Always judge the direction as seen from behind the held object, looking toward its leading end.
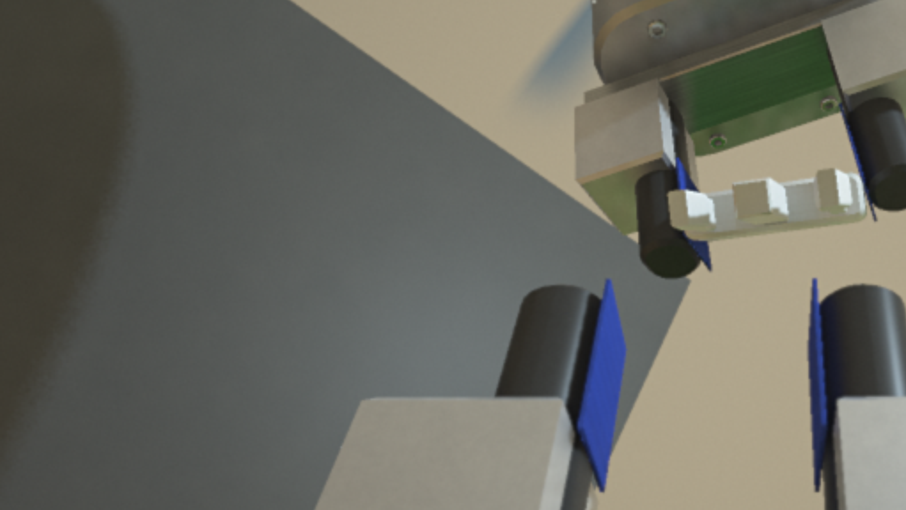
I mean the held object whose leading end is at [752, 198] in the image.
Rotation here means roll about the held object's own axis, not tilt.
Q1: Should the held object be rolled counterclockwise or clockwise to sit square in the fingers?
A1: Clockwise

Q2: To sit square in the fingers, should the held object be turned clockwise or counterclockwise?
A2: Clockwise
